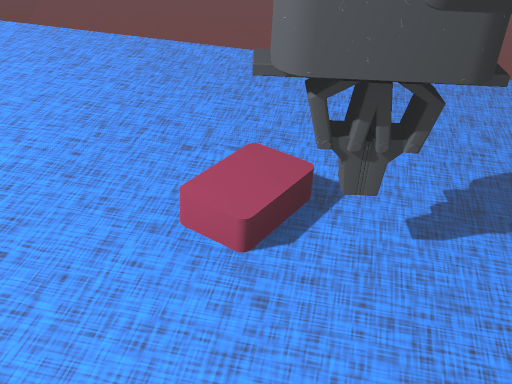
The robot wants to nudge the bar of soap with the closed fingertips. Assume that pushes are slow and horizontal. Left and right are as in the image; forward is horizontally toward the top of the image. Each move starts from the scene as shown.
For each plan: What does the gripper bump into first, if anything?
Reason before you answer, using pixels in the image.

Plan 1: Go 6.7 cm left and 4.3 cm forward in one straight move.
Path of the gripper's tip: (357, 185) to (235, 142)
Height above the table: 4.0 cm to 4.0 cm
Nothing is in the way.
Answer: Nothing

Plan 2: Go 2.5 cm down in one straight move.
Path of the gripper's tip: (357, 185) to (350, 222)
Height above the table: 4.0 cm to 1.5 cm
Nothing is in the way.
Answer: Nothing
